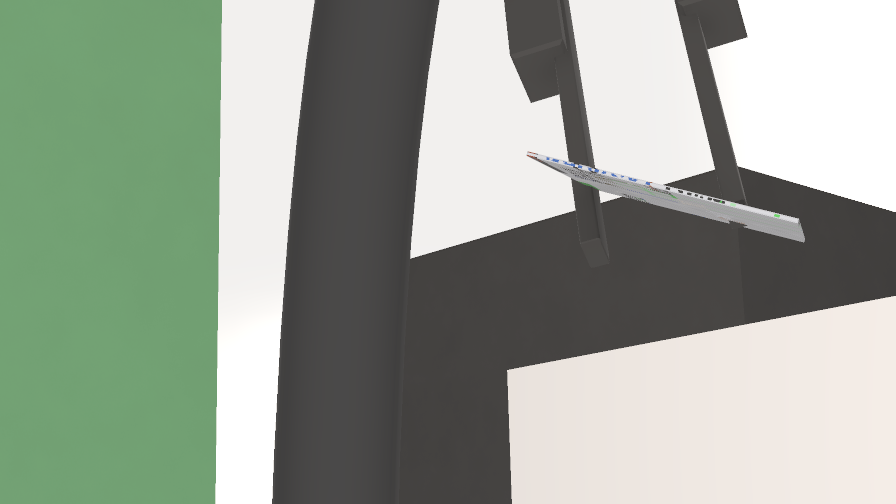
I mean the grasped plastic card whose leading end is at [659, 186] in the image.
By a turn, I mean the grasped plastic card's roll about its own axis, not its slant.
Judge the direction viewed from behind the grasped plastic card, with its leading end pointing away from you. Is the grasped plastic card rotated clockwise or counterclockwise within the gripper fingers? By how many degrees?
30° counterclockwise
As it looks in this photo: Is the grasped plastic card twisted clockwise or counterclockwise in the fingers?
clockwise
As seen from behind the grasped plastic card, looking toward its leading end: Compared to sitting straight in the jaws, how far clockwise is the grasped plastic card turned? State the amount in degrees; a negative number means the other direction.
-30
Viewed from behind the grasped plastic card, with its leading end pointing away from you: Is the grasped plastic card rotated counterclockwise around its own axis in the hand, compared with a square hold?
yes
